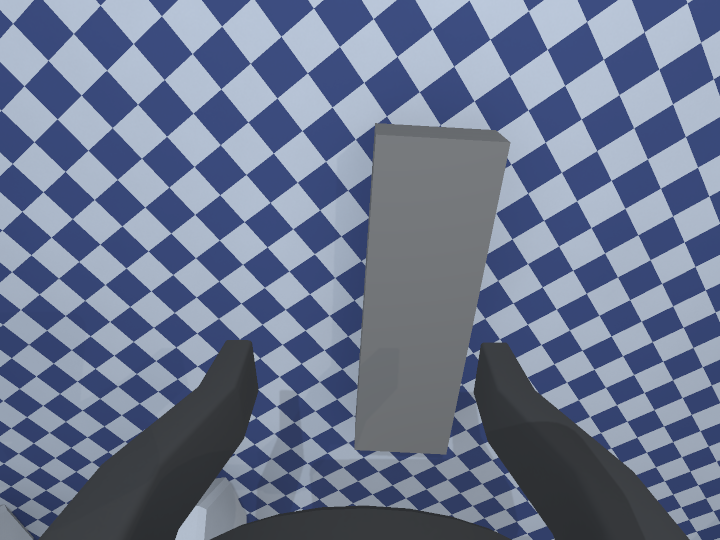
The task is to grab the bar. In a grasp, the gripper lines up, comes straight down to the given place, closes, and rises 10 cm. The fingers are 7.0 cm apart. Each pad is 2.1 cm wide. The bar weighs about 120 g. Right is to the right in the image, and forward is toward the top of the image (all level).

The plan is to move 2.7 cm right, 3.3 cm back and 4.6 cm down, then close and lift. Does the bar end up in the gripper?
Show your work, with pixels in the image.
Open fingertips: [347, 356] and [507, 358]
Their height above the table: 1.6 cm
Way in: clear.
The fingers overlap it by 0.4 cm from their tips.
Width at the pads: 4.4 cm
Once gripped, the pads press on it head-on.
Weight: about 120 g
Center of mass: [415, 311], 2.1 cm horizontally from the middle of where it's gripped
The pads can hold that.
Answer: Yes
